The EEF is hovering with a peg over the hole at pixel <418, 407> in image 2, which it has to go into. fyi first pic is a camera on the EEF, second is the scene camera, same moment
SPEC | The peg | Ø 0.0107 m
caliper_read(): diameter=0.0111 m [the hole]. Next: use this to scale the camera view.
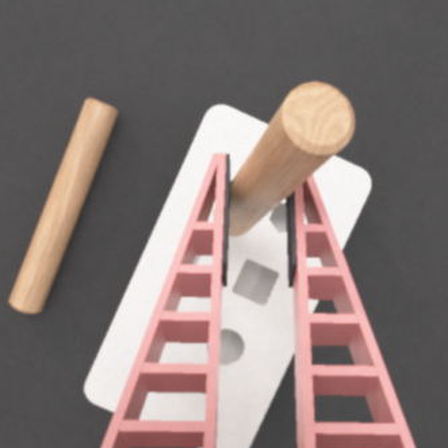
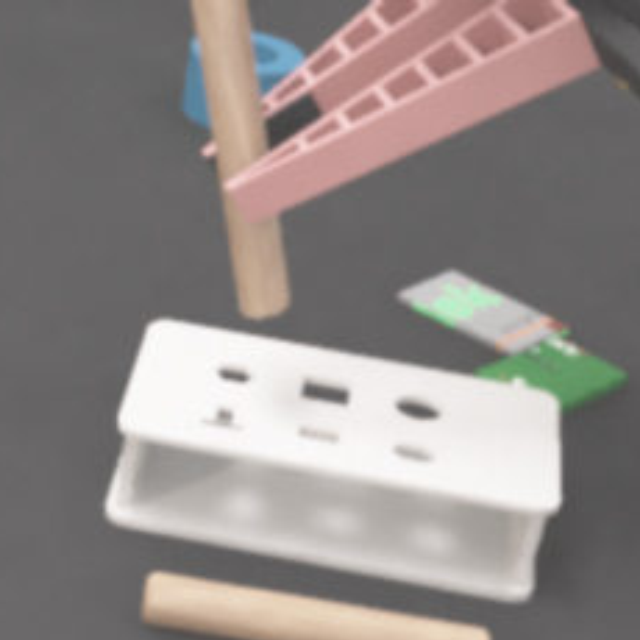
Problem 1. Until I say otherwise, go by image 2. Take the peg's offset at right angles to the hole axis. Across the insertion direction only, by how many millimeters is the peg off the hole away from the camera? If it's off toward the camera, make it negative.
-16 mm
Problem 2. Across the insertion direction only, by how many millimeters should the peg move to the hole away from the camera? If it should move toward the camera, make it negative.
+16 mm
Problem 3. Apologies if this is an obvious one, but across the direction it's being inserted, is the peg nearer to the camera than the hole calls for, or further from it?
nearer
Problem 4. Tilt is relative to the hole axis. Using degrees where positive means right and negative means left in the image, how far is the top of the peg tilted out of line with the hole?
-18°
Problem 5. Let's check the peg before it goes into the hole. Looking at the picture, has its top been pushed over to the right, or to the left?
Left
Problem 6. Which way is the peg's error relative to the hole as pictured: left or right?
Left
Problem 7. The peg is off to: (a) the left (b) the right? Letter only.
a
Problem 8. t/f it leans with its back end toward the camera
false
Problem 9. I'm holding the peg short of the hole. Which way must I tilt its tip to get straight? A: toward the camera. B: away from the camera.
B
